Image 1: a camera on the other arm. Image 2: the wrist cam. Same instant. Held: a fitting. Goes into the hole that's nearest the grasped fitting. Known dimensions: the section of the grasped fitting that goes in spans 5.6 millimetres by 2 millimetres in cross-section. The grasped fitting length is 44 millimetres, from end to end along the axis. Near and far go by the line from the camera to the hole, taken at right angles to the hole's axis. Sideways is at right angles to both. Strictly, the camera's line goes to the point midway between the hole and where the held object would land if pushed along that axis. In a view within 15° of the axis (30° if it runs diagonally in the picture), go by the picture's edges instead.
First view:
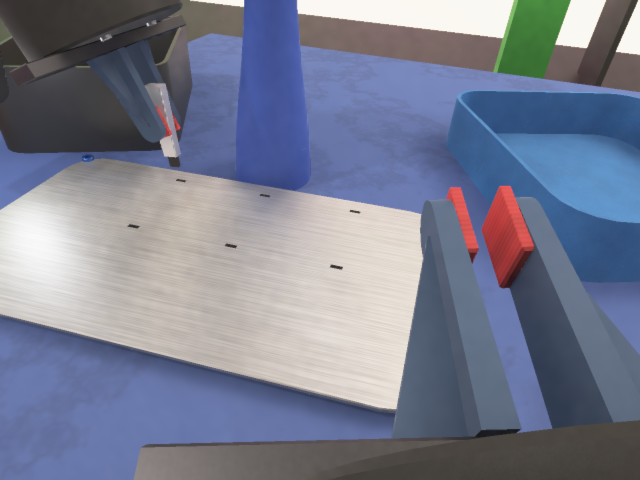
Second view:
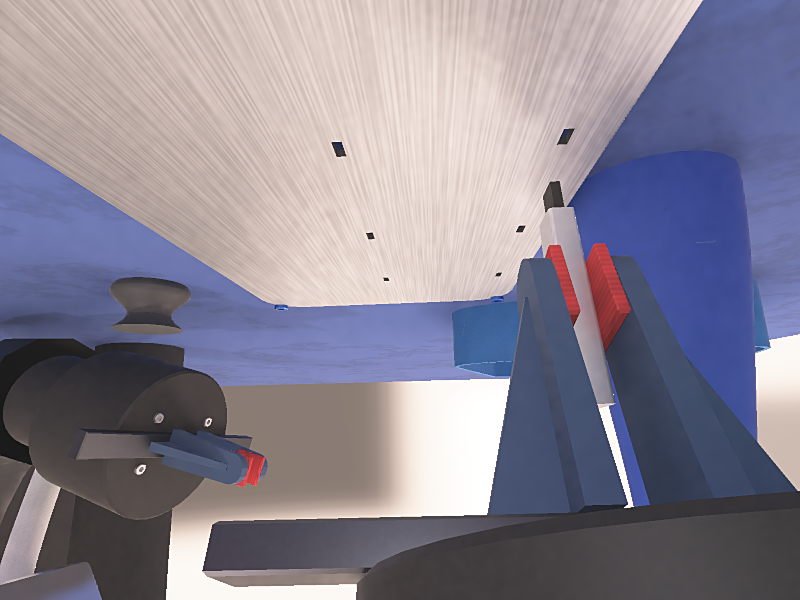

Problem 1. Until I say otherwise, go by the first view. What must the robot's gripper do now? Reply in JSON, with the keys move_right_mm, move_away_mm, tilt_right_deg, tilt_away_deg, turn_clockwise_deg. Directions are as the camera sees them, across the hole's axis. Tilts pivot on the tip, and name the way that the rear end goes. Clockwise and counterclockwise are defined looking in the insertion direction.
{"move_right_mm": 1.7, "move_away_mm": 3.6, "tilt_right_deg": 5, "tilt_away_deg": -5, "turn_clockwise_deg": -2}
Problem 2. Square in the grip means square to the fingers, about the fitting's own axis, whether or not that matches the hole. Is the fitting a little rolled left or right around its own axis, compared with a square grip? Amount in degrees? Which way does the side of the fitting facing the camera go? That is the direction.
0°
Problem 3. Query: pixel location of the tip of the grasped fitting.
[175, 166]
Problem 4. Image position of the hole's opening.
[181, 180]
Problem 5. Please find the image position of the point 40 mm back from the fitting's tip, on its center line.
[156, 93]
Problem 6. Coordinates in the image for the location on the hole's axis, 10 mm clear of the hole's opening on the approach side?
[178, 165]
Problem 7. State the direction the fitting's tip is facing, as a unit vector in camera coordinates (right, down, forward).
[0.05, 0.82, 0.56]
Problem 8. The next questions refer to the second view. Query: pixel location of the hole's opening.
[565, 136]
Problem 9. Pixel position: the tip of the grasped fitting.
[550, 188]
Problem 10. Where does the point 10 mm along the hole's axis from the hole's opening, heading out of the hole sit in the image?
[570, 180]
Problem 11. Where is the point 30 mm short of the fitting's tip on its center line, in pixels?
[575, 329]
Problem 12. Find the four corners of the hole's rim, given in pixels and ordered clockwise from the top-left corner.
[564, 128], [575, 128], [567, 144], [556, 144]
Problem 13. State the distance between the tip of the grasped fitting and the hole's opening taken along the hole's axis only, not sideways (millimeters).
11.3 mm
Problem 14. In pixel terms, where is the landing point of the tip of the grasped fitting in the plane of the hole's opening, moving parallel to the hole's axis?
[545, 139]
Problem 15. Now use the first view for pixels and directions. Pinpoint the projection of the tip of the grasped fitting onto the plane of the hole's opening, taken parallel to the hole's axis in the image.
[178, 184]
